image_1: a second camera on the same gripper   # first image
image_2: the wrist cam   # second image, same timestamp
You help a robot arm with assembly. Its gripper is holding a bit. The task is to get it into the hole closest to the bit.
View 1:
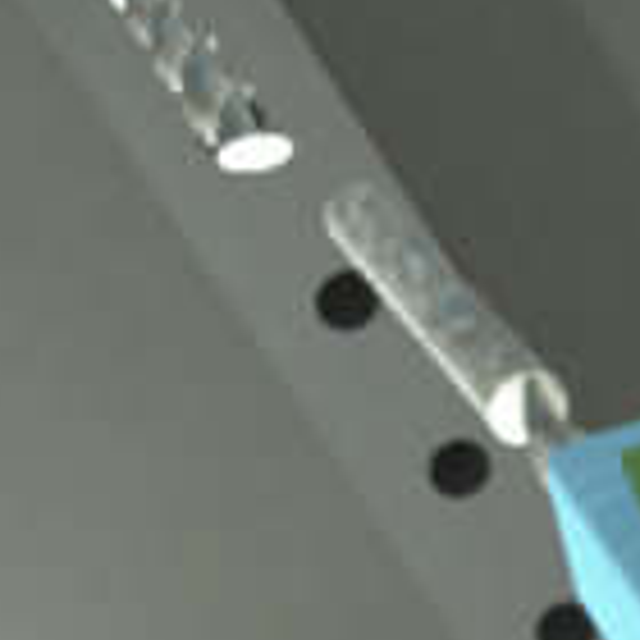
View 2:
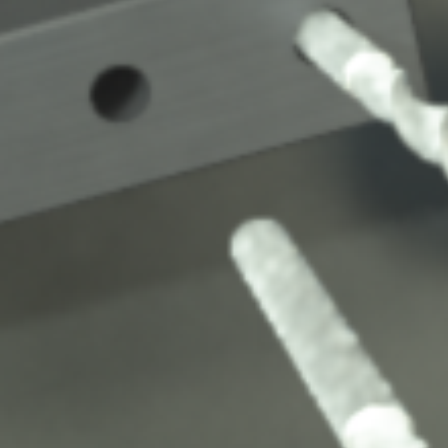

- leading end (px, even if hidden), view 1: (353, 211)
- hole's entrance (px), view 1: (231, 126)
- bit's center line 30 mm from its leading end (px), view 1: (523, 401)
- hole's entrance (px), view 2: (120, 93)
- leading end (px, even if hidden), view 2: (258, 243)
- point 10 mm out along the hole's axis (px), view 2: (143, 125)
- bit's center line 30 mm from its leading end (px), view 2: (376, 431)
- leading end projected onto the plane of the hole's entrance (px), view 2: (164, 119)
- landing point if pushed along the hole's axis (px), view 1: (246, 72)
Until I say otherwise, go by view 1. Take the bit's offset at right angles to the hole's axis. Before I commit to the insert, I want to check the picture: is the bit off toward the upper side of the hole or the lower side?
It's off toward the upper side in the picture.
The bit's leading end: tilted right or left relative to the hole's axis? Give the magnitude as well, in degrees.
left, 3 degrees
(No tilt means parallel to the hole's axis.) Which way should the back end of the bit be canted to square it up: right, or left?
It should be canted left.
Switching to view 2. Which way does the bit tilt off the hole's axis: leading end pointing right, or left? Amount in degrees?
right, 1 degree
